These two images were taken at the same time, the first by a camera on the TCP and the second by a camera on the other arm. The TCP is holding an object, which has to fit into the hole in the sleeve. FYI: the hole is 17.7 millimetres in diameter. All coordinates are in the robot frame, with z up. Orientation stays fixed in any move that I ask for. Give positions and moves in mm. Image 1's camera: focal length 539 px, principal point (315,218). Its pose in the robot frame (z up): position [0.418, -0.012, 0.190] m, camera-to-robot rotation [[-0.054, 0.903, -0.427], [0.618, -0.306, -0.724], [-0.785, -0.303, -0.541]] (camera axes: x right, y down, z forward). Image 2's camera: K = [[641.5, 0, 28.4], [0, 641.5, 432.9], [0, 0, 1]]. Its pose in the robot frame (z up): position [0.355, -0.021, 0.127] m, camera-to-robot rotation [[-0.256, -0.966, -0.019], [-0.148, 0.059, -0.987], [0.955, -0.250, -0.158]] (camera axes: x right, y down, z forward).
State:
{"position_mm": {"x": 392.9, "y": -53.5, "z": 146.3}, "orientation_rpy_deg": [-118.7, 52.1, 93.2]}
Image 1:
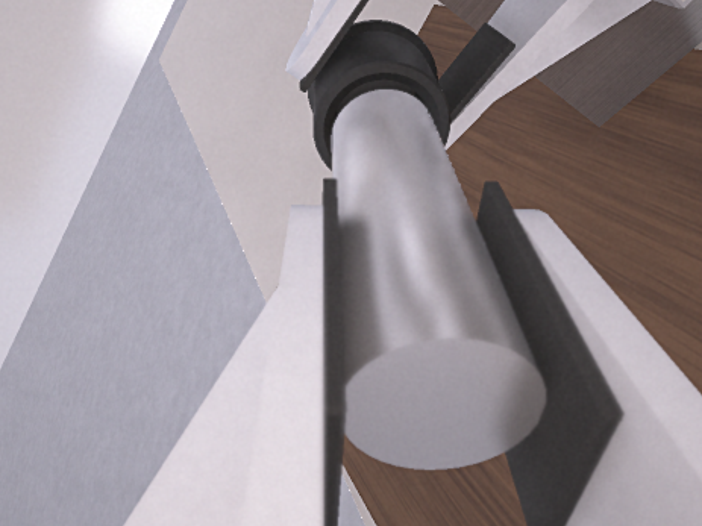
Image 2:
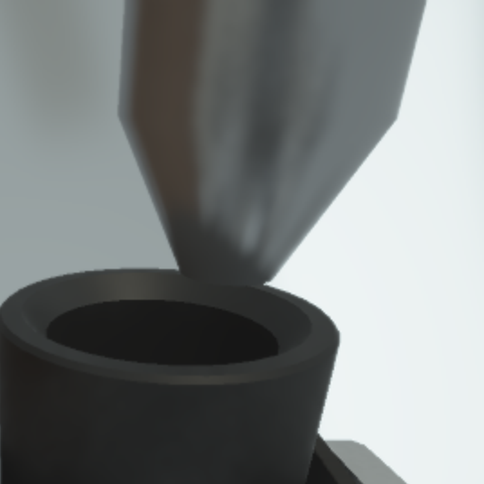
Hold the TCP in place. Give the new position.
{"x": 392.9, "y": -53.5, "z": 146.3}
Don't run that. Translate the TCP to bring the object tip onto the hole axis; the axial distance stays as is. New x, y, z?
{"x": 395.2, "y": -55.6, "z": 142.8}
